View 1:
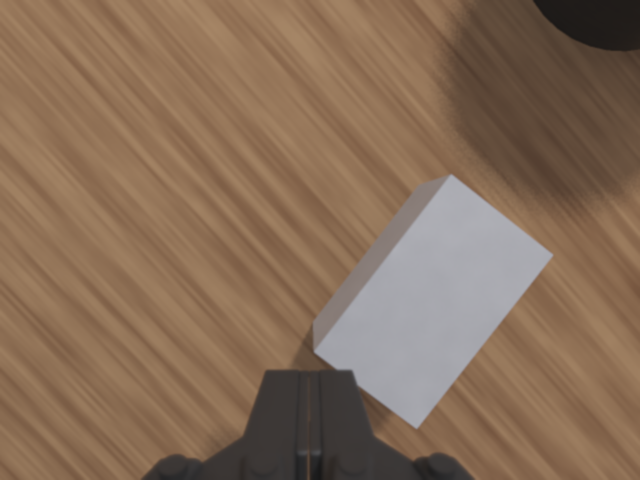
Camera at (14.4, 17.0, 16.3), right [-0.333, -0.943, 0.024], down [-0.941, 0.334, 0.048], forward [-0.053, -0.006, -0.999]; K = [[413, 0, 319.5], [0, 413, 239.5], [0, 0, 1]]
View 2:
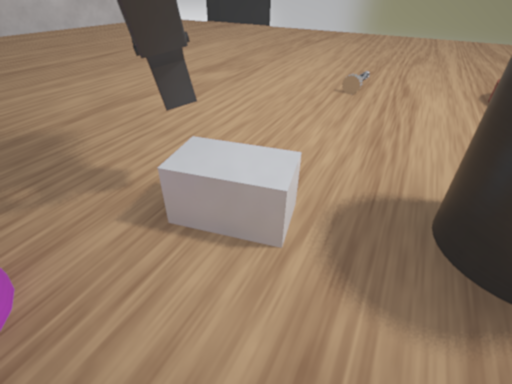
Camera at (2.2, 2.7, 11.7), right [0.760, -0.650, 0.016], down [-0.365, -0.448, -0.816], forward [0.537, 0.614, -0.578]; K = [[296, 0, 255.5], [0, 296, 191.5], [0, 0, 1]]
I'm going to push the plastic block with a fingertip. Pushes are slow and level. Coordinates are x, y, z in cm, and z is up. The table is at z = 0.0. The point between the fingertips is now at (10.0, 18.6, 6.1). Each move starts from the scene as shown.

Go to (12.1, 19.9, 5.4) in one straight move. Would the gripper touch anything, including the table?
No.

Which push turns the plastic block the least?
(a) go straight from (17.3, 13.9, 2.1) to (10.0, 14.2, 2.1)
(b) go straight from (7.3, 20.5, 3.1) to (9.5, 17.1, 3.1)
(b)

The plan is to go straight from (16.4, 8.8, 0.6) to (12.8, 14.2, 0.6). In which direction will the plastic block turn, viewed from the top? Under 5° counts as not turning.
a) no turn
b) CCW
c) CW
b

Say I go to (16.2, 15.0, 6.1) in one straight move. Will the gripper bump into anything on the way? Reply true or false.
false

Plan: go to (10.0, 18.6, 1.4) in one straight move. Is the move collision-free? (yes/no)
no

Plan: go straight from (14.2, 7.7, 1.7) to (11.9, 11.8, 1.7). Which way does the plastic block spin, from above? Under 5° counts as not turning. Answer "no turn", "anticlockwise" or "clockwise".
no turn

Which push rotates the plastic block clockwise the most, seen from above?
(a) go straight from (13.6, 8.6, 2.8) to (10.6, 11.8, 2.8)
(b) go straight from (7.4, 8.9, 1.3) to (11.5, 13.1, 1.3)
(a)
